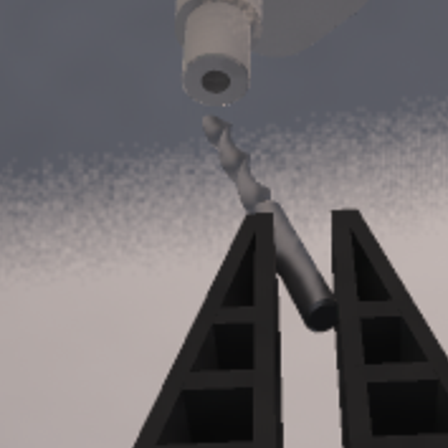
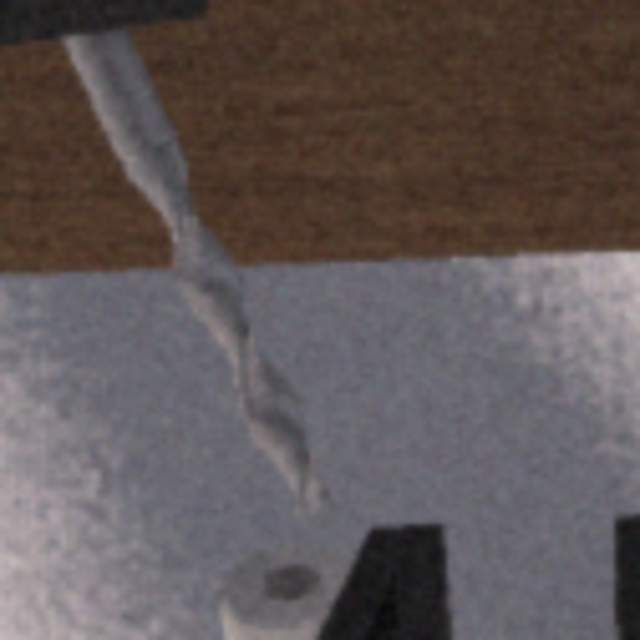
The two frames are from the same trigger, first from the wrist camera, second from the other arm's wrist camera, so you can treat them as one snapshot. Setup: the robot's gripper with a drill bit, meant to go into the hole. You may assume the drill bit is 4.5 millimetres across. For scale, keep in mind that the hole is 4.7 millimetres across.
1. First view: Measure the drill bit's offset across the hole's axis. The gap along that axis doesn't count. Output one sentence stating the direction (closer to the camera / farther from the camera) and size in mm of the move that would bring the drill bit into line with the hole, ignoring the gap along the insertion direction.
Move it 2.7 mm closer to the camera.

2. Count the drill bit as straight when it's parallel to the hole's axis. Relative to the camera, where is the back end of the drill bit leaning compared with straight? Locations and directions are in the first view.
Toward the camera

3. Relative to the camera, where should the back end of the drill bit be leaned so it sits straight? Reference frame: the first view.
Away from the camera

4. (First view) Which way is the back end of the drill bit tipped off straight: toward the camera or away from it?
The back end is tipped toward the camera.

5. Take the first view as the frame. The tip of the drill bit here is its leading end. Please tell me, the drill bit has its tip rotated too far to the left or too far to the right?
Too far to the left.
